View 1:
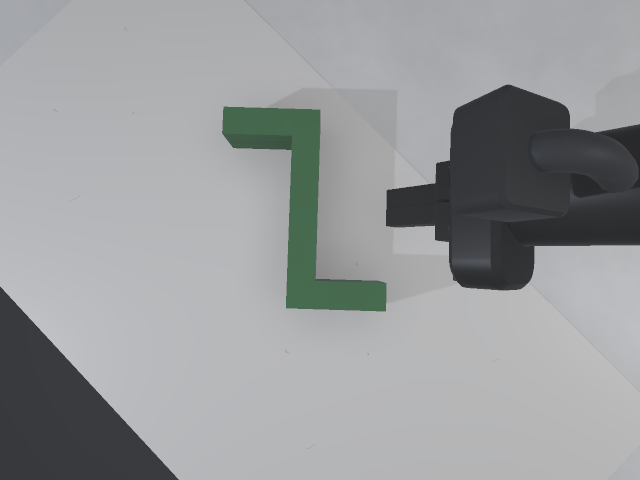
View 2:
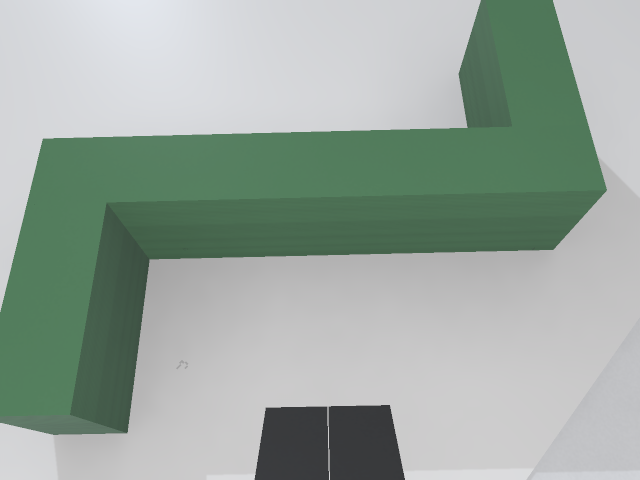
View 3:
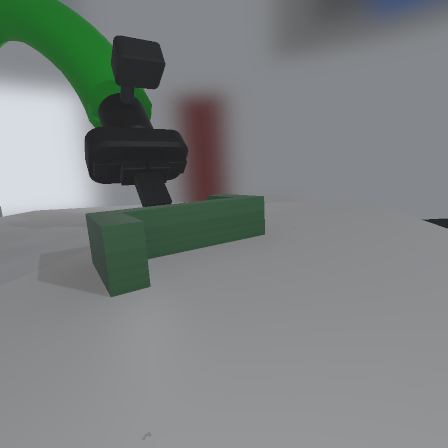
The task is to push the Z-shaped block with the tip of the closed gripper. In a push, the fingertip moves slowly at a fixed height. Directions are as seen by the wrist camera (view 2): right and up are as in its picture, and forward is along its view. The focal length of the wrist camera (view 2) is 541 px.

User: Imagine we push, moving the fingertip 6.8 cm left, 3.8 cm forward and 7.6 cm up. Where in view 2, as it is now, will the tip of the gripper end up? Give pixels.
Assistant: (79, 105)

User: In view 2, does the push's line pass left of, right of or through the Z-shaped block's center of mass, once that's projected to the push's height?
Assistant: Left of it

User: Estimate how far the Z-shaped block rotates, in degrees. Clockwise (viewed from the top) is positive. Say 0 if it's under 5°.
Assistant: 25

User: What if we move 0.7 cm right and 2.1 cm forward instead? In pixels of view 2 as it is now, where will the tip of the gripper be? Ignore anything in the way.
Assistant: (353, 399)

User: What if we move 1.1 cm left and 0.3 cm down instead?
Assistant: (276, 443)

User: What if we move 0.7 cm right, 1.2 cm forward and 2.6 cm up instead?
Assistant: (358, 297)

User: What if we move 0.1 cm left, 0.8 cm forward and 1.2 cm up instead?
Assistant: (325, 364)
